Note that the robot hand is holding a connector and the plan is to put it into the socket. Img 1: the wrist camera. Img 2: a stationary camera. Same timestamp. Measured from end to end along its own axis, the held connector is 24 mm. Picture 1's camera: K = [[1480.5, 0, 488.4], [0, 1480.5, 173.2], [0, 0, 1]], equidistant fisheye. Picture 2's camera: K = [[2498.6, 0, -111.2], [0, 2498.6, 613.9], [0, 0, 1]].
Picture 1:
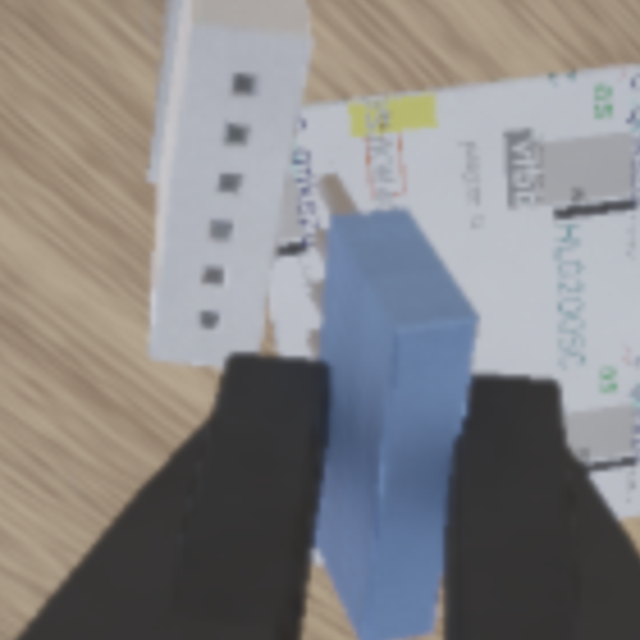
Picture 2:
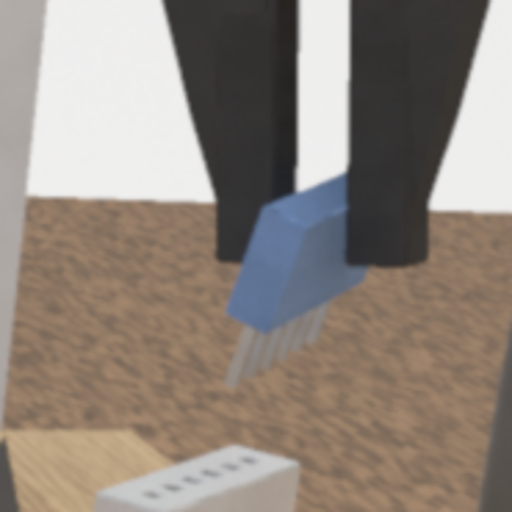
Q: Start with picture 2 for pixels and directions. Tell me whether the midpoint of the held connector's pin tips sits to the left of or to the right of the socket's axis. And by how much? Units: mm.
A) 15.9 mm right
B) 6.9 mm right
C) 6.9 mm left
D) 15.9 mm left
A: B
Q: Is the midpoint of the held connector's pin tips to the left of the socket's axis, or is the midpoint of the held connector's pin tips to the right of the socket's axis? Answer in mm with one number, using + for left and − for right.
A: -6.9
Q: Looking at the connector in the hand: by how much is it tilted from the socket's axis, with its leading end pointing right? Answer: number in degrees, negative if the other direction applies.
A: -11
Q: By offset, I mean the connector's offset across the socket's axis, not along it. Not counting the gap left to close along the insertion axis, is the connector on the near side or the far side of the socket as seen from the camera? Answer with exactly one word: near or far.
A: near
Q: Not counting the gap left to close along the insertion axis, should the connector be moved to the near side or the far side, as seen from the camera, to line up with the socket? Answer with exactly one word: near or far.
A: far
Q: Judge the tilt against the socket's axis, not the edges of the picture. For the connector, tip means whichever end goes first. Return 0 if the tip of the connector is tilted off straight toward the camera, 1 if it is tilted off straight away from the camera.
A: 1
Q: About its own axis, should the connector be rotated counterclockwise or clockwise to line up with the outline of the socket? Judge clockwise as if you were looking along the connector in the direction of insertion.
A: clockwise
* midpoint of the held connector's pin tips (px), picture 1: x=317, y=312
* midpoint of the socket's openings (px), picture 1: x=225, y=208
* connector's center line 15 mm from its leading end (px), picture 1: x=376, y=423
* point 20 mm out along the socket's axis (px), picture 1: x=228, y=324
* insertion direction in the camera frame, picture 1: [-0.17, -0.45, 0.88]
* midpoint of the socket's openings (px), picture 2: x=201, y=476
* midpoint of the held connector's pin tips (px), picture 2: x=271, y=362
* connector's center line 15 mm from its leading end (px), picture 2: x=311, y=257
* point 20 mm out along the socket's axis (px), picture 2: x=222, y=330
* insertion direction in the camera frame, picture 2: [-0.09, 0.94, 0.34]
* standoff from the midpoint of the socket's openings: 17.4 mm
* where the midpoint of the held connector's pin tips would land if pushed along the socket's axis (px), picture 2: x=253, y=490
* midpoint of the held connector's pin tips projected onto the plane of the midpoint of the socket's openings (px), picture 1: x=305, y=213
